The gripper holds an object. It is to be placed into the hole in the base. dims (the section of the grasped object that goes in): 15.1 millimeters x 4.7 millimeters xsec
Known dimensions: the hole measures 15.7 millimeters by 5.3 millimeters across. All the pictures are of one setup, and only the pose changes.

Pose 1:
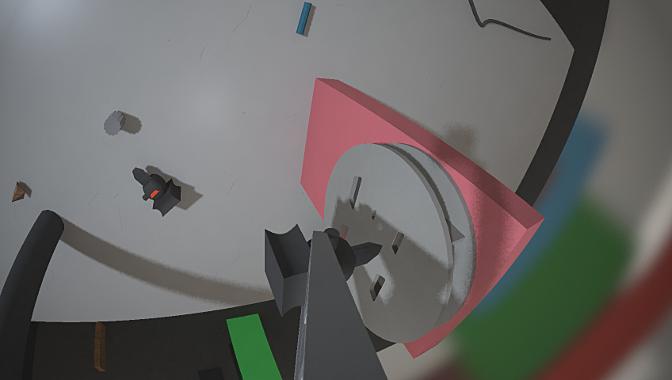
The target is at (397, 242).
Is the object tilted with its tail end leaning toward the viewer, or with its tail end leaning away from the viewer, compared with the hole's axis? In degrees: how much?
0 degrees
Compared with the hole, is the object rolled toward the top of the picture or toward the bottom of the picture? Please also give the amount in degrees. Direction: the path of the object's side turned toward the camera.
0 degrees
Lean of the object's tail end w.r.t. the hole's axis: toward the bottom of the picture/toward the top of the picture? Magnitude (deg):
0 degrees
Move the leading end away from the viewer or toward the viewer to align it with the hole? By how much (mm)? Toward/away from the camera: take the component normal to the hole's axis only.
Toward, 1.6 mm
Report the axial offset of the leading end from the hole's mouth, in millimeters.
11.5 mm

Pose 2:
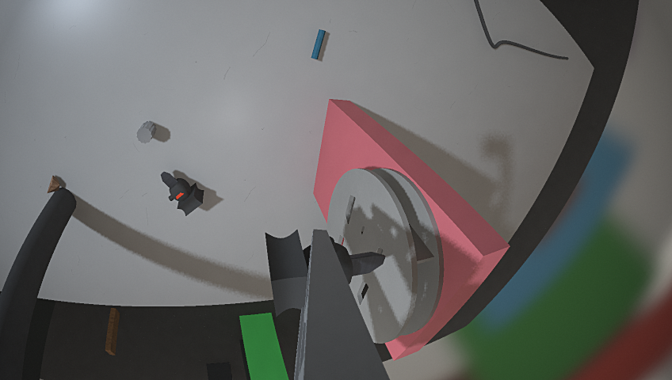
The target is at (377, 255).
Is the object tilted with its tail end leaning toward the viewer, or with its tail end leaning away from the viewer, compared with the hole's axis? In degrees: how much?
Away, 6 degrees
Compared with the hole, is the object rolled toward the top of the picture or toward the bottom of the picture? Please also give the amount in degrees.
0 degrees
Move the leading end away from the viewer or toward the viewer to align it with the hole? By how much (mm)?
Away, 31.4 mm
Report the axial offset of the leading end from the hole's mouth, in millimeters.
14.5 mm

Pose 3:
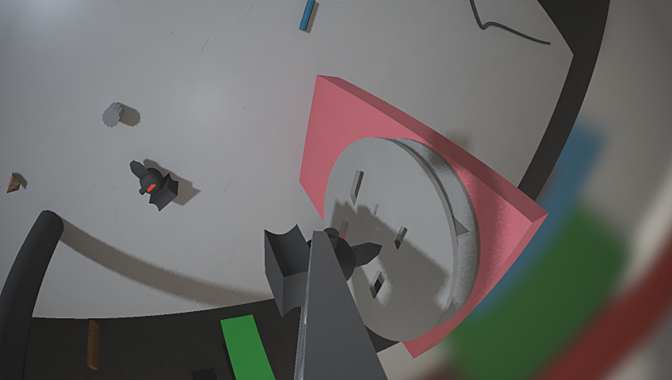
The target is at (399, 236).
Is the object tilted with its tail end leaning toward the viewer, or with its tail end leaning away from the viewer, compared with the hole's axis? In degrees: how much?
Away, 1 degree
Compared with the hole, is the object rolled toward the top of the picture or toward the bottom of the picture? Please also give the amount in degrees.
Up, 2 degrees
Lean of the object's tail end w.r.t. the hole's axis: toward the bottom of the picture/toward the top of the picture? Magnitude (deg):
Down, 1 degree
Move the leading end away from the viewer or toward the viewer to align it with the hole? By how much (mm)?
Toward, 5.6 mm
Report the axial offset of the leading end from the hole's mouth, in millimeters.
11.4 mm

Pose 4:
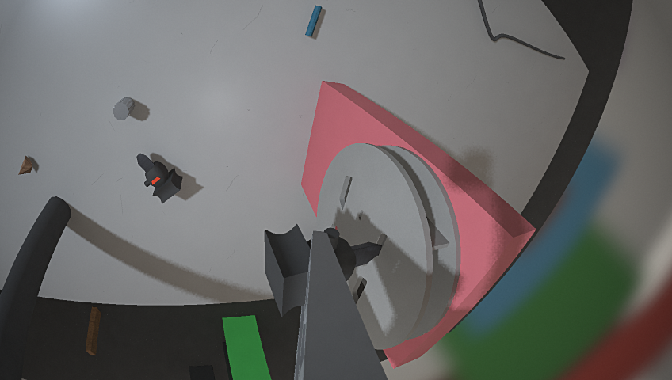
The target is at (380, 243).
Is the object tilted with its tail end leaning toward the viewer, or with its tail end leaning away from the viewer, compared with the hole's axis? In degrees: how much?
Toward, 1 degree
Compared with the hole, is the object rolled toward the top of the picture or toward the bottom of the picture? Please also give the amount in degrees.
0 degrees
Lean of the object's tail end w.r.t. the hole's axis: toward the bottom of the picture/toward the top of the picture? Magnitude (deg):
Down, 5 degrees
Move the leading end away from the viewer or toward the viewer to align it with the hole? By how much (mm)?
Away, 0.9 mm
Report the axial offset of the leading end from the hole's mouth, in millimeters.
1.4 mm

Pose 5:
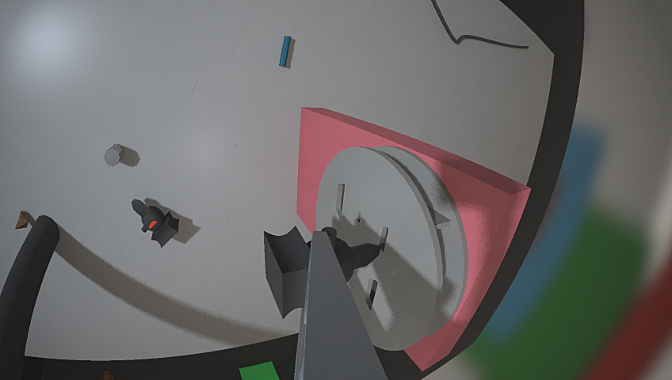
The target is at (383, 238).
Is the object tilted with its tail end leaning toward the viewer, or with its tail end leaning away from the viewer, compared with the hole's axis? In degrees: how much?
0 degrees
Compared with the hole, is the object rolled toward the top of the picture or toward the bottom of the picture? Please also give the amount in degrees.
Down, 4 degrees
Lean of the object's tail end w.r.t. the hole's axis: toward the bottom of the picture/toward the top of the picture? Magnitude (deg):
0 degrees
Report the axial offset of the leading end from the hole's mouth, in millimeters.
3.3 mm

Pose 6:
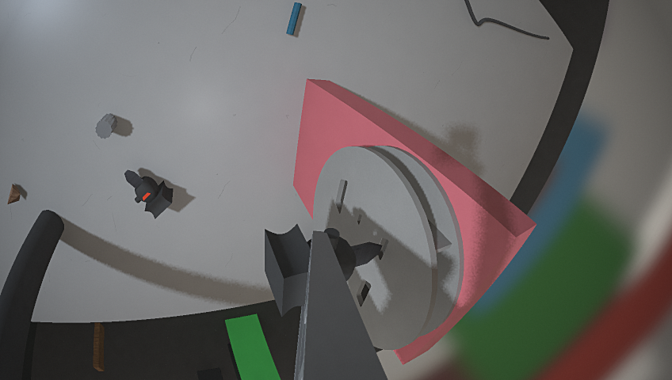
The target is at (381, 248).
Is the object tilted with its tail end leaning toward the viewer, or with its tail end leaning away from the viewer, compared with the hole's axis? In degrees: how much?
0 degrees
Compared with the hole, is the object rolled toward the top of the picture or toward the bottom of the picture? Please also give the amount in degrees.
0 degrees
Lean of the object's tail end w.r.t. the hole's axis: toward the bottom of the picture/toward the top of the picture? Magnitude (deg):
0 degrees
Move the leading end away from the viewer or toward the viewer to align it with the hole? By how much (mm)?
0.0 mm
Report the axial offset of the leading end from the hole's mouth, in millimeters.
1.5 mm

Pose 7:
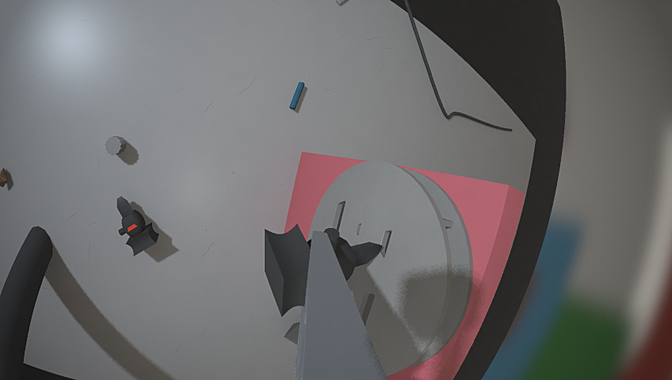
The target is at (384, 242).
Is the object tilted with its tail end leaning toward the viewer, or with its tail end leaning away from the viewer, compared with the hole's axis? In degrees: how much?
Away, 7 degrees
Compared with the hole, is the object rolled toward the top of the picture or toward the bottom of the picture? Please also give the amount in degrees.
Down, 24 degrees
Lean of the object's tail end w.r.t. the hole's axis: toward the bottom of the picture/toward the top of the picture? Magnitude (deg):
Down, 15 degrees
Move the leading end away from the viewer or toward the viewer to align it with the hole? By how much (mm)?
Toward, 2.7 mm
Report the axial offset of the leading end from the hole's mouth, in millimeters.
1.1 mm

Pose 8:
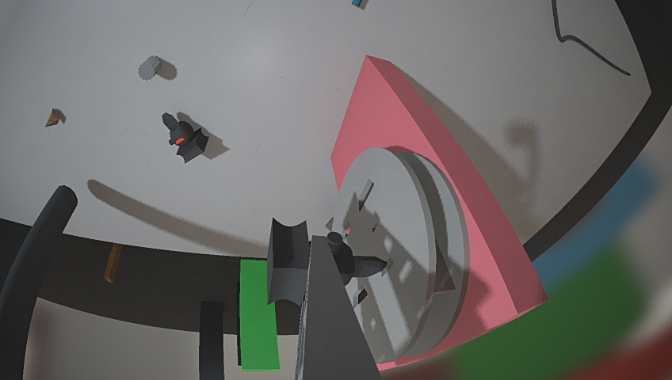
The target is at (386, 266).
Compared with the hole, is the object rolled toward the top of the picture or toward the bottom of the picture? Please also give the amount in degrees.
Up, 9 degrees
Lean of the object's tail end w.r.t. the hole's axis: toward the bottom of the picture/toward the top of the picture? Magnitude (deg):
Up, 2 degrees
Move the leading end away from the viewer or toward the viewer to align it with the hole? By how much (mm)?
Toward, 1.5 mm
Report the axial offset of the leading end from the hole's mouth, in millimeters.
0.2 mm
